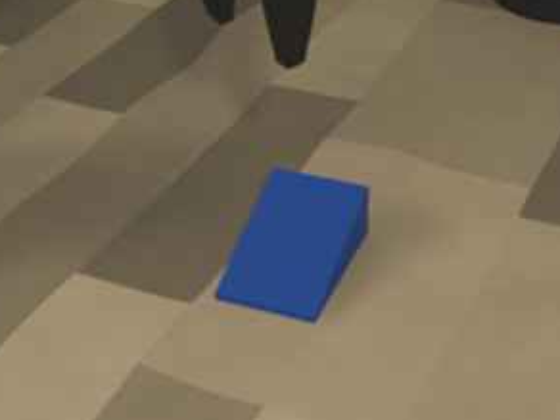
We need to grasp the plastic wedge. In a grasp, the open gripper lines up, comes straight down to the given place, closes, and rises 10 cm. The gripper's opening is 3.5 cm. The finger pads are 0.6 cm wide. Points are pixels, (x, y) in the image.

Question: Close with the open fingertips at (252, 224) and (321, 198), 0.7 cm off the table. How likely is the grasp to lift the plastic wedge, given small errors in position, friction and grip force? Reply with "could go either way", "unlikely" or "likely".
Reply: unlikely
